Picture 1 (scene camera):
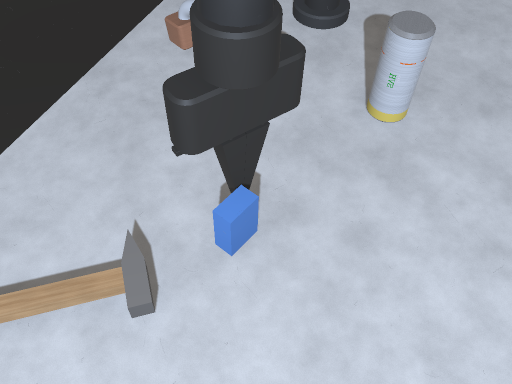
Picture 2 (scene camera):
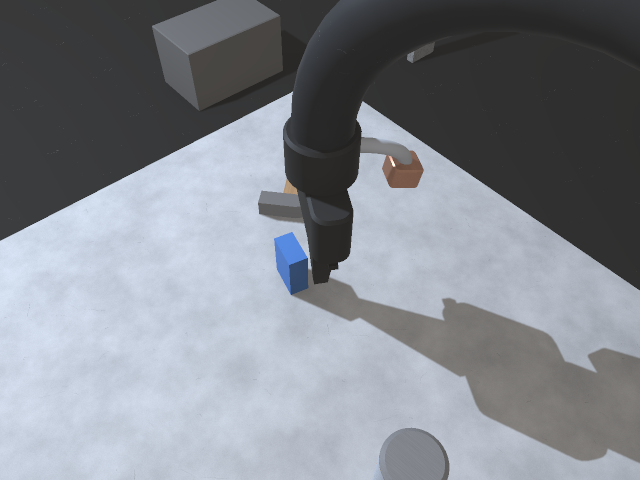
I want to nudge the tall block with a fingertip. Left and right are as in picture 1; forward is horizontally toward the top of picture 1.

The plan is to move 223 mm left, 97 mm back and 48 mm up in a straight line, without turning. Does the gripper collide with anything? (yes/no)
no
